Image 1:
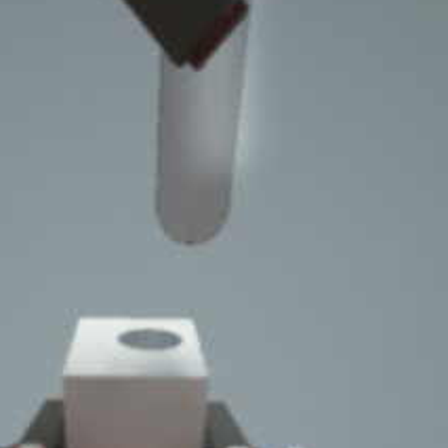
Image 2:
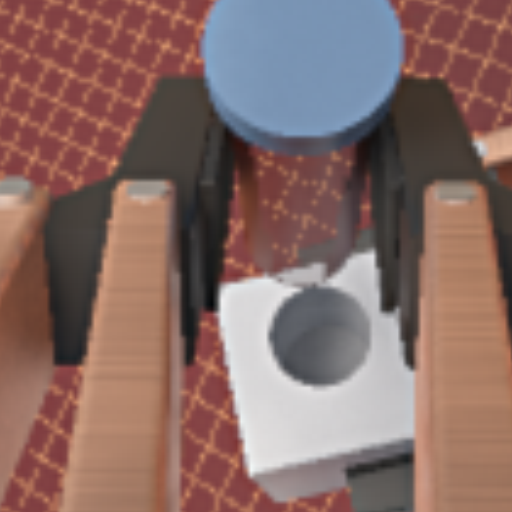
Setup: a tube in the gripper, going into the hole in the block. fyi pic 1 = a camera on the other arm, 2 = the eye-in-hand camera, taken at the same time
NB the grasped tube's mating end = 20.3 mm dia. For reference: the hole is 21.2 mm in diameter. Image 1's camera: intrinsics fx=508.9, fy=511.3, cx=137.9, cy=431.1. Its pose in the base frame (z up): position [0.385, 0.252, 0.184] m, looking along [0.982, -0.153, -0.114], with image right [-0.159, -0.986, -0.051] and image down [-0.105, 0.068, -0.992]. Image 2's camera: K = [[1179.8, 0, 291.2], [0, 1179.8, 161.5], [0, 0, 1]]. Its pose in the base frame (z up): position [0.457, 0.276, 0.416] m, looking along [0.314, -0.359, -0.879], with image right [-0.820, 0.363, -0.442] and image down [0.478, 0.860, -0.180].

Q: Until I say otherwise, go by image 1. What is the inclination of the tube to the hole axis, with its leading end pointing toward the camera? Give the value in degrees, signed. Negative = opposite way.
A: -4
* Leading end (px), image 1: (189,243)
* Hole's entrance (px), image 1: (150,338)
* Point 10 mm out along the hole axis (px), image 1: (151,307)
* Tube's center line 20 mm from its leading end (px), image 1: (195,165)
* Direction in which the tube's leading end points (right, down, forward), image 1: [-0.01, 0.83, 0.56]
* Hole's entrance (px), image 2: (320,335)
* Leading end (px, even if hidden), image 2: (300,246)
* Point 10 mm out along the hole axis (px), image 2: (317,324)
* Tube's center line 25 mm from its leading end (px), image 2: (301,200)
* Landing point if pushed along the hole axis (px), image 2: (310,286)
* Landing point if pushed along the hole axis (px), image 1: (183,339)
